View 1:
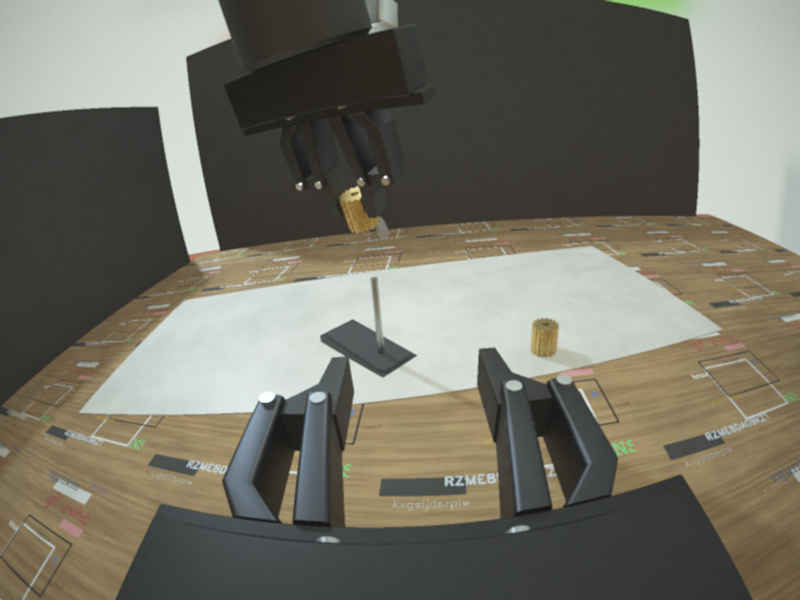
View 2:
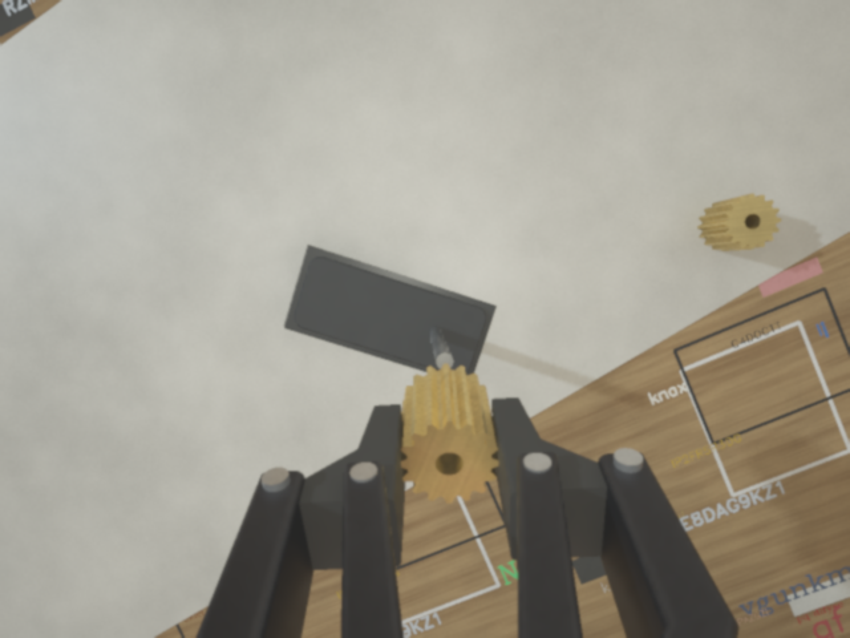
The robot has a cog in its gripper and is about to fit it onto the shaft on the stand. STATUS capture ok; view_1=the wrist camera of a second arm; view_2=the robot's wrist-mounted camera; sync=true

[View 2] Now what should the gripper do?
Swing the cog's tail end 17.3 deg up in the image, pivoting on its leading end. Shift the cog 2 mm right and 2 mm up in the image. Then guide it straight on.
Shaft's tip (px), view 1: [374, 278]
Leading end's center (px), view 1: [364, 224]
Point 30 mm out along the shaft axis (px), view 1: [370, 236]
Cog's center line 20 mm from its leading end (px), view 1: [355, 197]
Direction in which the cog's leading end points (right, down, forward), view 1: [0.22, 0.71, 0.67]
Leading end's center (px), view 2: [445, 401]
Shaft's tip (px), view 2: [444, 361]
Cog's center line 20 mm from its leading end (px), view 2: [448, 455]
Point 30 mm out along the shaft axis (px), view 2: [452, 385]
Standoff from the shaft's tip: 38 mm
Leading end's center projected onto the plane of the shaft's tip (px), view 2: [437, 367]
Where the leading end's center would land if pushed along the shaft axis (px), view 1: [370, 278]
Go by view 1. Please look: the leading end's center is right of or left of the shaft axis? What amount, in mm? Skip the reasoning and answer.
Left, 3 mm
